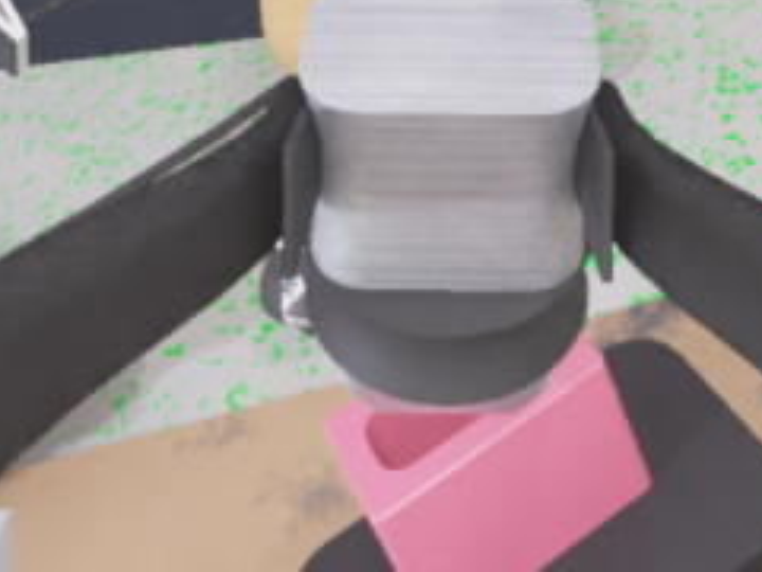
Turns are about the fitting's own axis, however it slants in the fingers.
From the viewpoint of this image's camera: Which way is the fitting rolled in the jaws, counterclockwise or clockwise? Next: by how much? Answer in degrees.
0°
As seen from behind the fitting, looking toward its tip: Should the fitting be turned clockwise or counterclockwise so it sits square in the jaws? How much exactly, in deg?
0°
